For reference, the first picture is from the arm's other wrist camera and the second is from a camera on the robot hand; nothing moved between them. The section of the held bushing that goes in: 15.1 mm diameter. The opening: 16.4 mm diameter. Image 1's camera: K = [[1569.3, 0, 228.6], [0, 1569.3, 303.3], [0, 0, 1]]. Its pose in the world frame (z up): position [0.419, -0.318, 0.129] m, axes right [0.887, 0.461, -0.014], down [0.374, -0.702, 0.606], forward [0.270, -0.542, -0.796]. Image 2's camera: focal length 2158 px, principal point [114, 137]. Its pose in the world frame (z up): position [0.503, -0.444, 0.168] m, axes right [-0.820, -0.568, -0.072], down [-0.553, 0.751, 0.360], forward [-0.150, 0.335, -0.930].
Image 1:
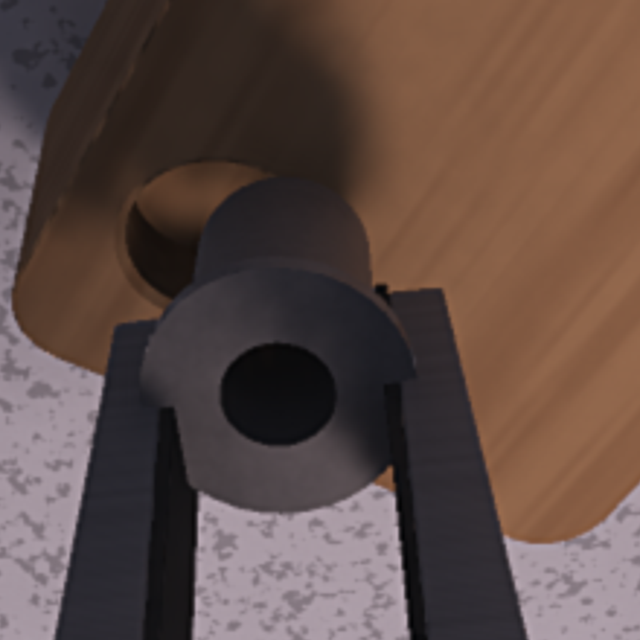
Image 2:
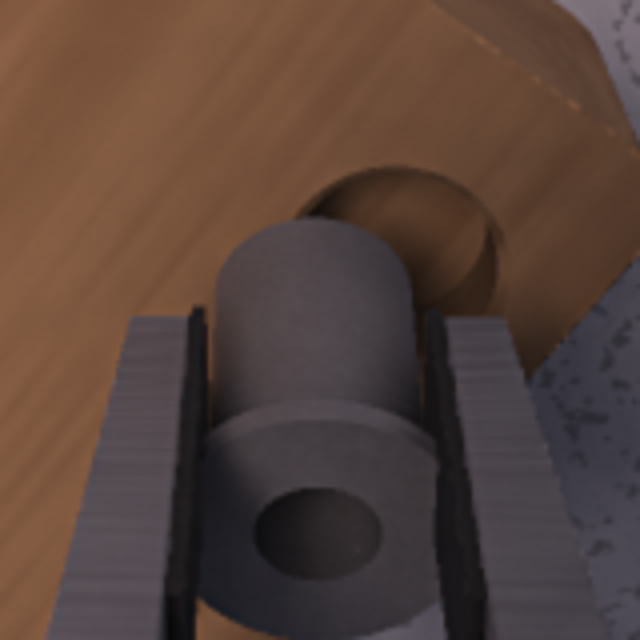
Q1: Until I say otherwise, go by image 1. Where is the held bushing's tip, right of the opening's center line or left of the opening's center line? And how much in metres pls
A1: right, 0.0062 m
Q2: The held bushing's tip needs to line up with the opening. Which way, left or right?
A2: left
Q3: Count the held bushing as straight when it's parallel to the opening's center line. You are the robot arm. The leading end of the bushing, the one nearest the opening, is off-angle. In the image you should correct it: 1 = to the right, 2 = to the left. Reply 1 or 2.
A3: 2
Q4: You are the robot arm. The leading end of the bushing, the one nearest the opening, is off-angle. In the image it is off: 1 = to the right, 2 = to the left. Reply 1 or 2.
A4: 1
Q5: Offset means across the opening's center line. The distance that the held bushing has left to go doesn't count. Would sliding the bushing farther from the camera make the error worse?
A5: No
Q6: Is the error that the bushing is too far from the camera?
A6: No
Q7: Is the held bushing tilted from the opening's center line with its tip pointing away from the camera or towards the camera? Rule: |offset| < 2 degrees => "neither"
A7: away
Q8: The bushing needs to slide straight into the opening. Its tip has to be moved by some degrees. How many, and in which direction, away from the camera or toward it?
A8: 12 degrees, toward the camera.
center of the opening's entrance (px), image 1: [214, 243]
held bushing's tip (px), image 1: [284, 257]
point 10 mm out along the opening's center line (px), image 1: [212, 310]
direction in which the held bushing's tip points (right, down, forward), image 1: [0.05, -0.42, 0.91]
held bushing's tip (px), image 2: [312, 298]
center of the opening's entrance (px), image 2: [393, 274]
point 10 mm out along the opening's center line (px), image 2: [399, 330]
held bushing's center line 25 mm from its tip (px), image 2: [317, 527]
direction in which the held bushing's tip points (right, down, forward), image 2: [0.06, -0.56, 0.83]
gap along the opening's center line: 0.0039 m
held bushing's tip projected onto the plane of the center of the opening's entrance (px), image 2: [311, 277]
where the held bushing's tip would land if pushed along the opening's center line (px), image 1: [283, 232]
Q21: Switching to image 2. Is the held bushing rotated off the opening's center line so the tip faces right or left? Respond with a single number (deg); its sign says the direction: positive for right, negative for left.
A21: +1
